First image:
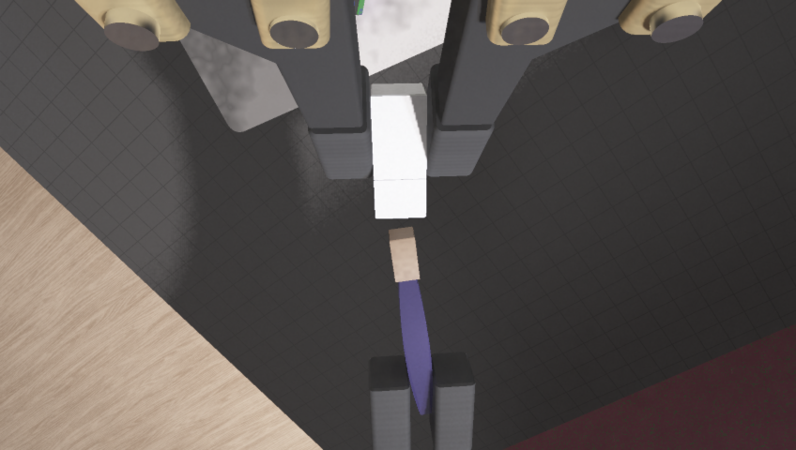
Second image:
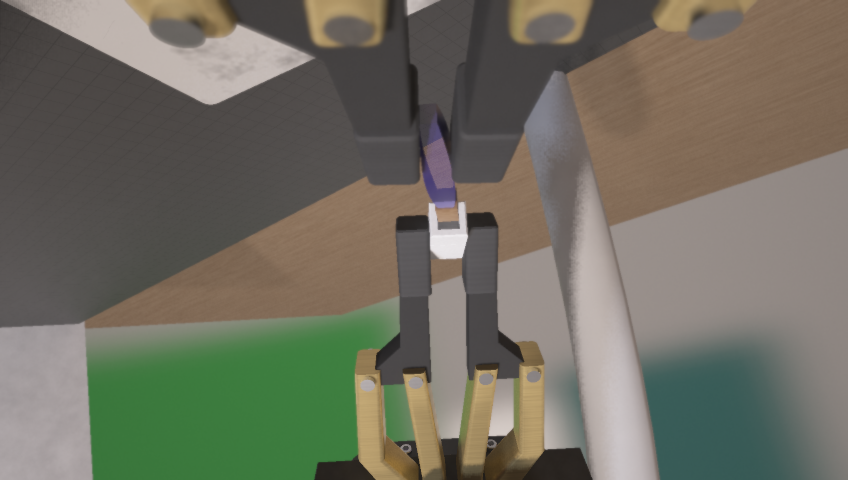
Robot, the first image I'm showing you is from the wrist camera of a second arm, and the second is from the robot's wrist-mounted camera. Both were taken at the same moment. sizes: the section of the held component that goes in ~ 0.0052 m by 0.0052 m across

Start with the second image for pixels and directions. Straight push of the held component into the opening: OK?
No. Swing the held component's rear end 6 degrees to the right, pivoting on its tip. Then push it straight in.
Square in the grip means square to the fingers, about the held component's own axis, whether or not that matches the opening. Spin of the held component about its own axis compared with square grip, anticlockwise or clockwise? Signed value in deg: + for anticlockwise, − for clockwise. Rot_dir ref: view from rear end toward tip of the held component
0
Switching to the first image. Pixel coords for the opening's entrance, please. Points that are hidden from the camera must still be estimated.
[399, 208]
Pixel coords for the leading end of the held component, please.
[401, 233]
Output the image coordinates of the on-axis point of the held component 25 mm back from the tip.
[414, 328]
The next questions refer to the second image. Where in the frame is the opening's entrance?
[448, 218]
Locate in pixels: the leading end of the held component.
[448, 211]
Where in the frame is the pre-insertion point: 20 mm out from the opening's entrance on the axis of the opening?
[451, 190]
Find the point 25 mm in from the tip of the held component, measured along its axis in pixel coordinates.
[440, 174]
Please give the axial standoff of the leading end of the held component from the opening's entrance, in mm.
6
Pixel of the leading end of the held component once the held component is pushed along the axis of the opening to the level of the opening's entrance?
[447, 219]
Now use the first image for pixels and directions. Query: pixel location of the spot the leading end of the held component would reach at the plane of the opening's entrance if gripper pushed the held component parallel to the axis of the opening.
[400, 208]
